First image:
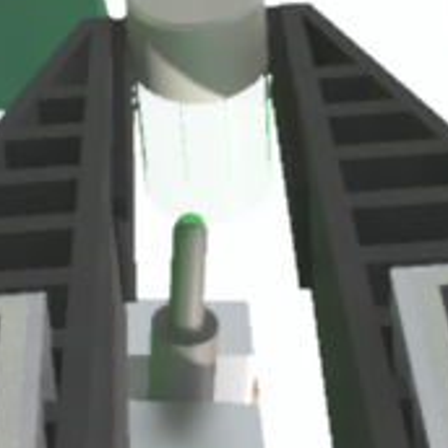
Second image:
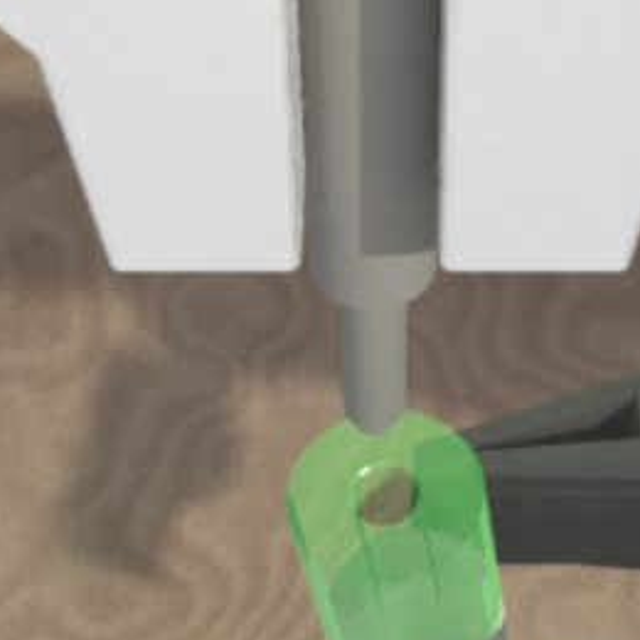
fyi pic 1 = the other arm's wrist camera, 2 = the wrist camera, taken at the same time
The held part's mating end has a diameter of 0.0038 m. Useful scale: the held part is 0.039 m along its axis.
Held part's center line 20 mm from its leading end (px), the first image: (182, 368)
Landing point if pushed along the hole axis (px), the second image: (385, 466)
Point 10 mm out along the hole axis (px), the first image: (214, 250)

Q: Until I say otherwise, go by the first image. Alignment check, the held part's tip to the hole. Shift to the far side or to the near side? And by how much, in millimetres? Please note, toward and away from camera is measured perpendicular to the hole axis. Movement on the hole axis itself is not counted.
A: 0 mm
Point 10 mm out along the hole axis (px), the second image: (364, 406)
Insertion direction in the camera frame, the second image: [0.12, 0.61, 0.78]

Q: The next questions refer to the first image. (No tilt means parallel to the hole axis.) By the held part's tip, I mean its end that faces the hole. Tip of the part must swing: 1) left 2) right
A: 1

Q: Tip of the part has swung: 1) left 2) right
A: 2
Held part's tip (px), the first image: (190, 220)
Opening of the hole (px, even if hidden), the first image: (208, 179)
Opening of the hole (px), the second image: (384, 494)
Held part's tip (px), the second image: (374, 419)
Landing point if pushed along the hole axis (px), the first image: (187, 180)
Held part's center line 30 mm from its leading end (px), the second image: (369, 36)

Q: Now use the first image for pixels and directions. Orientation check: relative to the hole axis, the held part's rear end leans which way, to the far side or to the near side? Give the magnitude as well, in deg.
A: Near side, 7°

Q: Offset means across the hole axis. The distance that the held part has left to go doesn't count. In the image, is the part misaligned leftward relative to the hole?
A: Yes
